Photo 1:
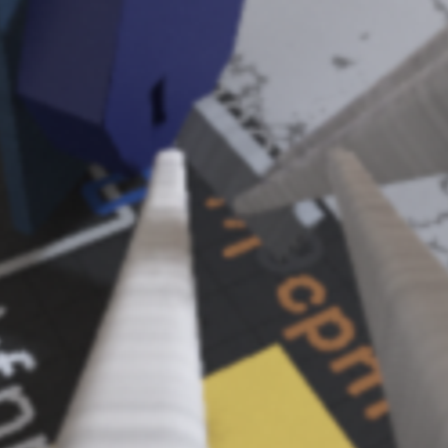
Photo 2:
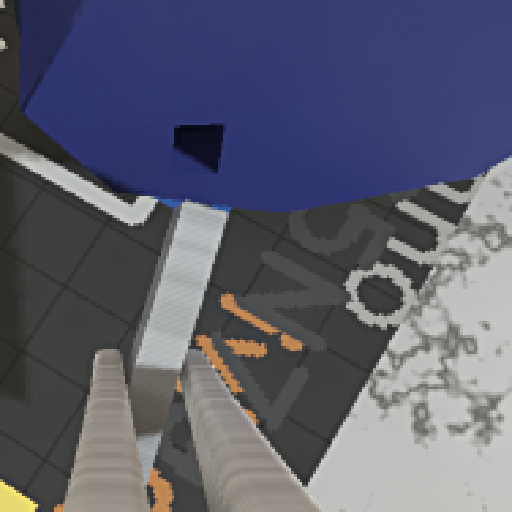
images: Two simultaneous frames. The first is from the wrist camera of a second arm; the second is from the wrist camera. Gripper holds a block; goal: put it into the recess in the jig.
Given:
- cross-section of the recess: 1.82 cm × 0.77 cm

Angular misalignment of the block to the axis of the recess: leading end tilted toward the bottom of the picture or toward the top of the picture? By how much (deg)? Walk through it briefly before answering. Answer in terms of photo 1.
Leading end at (191, 119)
30 mm back along its center line: (266, 201)
If it were straight, that would be at (295, 157)
The difference has a component of 50.9 px toward the bottom of the picture
At about 3.91 px/mm, that's 50.9 / 3.91 = 13.0 mm
Its back end leans asin(13.0 / 30) = 26° that way, so its leading end points toward the top of the picture
Answer: up, 26°

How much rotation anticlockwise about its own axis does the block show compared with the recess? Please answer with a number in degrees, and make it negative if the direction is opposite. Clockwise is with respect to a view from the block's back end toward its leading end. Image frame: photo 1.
-6
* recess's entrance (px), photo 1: (158, 107)
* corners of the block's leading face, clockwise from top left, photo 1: (193, 103), (209, 95), (189, 133), (173, 141)
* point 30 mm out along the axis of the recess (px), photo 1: (259, 144)
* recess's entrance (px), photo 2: (197, 151)
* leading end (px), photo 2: (200, 209)
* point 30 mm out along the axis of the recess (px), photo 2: (206, 330)
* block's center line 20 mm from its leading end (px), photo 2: (163, 330)
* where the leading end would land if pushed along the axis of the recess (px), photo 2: (197, 151)
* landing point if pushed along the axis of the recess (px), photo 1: (158, 106)
